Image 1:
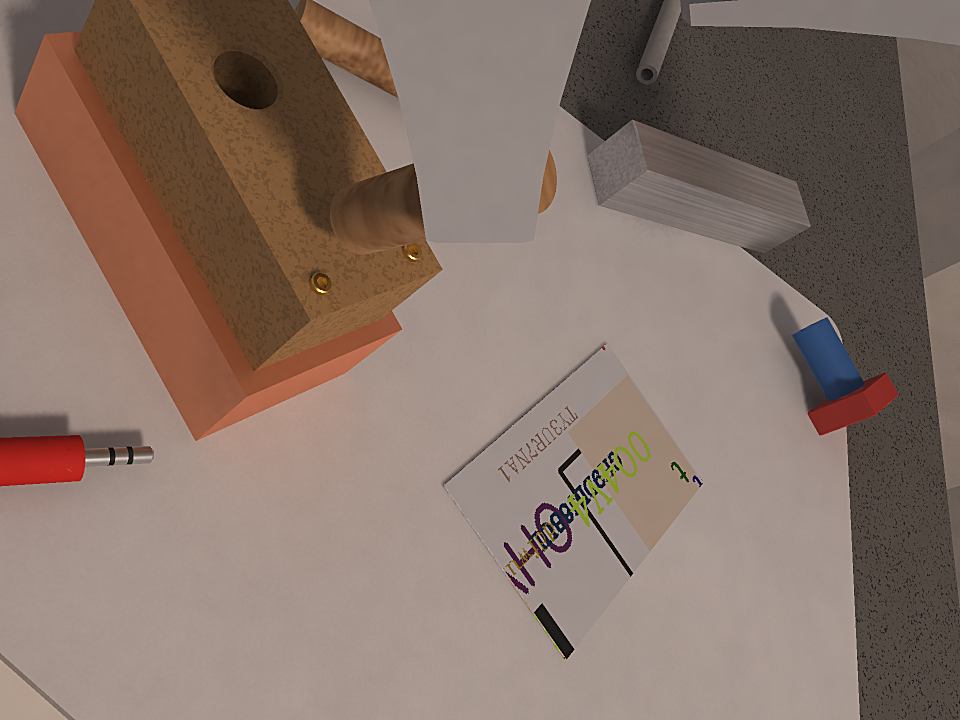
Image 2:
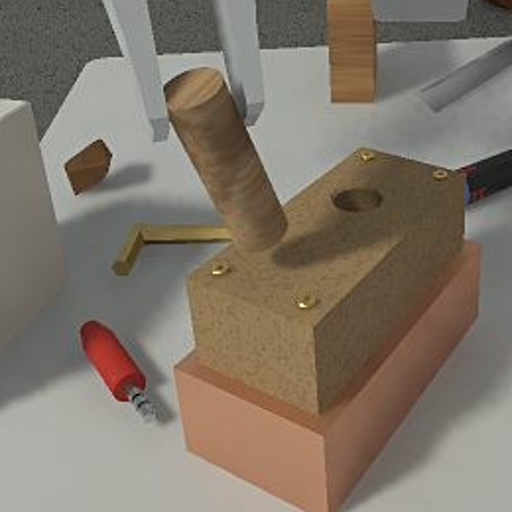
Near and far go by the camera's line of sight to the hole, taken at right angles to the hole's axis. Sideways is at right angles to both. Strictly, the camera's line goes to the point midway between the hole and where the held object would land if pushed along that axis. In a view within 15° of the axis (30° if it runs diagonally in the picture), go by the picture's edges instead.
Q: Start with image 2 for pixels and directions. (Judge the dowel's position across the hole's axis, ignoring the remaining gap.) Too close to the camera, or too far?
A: Too close.
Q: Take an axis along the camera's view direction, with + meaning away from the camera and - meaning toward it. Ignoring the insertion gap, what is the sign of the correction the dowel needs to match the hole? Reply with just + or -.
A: +
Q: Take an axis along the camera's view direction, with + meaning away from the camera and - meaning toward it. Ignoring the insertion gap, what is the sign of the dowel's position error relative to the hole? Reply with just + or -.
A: -
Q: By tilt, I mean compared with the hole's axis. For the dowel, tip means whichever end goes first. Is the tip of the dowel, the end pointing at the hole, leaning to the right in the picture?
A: Yes
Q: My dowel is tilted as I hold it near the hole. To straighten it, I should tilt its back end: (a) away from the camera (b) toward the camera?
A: a
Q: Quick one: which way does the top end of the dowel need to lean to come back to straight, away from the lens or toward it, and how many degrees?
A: Away from the lens, 14.0°
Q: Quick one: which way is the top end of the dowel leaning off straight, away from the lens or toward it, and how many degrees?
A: Toward the lens, 14.0°
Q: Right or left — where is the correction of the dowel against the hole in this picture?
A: Right
